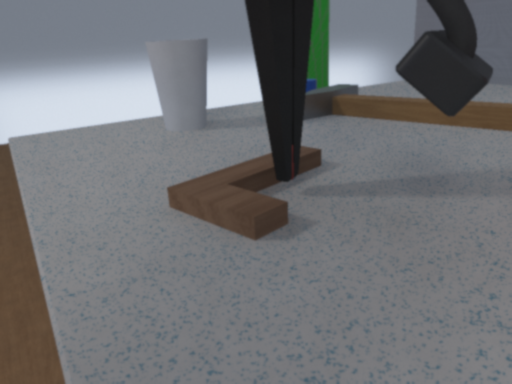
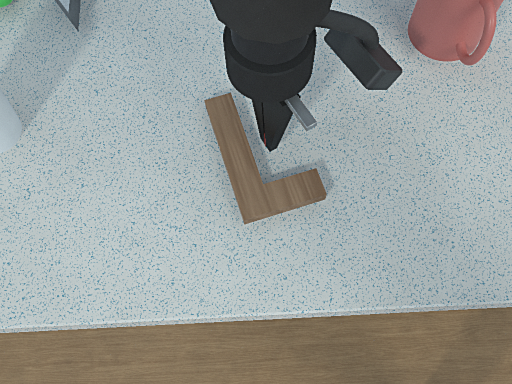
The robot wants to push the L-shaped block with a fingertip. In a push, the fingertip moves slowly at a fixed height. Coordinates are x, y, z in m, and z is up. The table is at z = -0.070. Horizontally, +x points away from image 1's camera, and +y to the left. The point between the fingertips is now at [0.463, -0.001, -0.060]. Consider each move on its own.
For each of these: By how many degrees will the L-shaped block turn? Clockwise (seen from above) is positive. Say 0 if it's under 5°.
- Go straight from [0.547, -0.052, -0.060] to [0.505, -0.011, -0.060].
0
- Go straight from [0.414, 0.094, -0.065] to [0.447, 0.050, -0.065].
0
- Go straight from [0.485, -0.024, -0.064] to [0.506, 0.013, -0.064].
-18
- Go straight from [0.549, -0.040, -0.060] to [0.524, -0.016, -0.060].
0
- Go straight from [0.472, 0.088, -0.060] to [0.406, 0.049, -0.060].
-33
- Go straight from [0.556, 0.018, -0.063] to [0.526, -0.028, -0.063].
16
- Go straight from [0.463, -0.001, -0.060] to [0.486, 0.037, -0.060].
-18
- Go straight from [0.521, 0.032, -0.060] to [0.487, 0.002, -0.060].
22
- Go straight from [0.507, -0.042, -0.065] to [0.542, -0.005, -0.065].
-20
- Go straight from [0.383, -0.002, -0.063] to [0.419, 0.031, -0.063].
11
